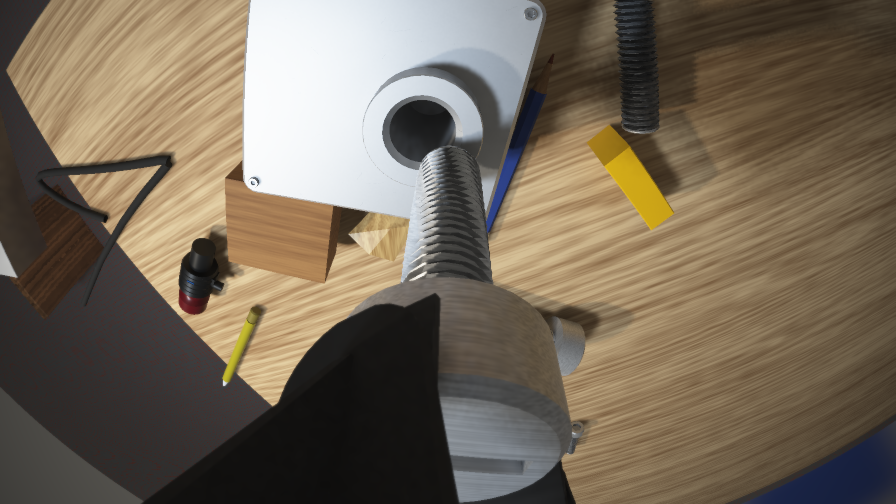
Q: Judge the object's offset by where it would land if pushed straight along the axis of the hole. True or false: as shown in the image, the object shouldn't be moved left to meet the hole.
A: False
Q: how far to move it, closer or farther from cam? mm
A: closer, 12 mm
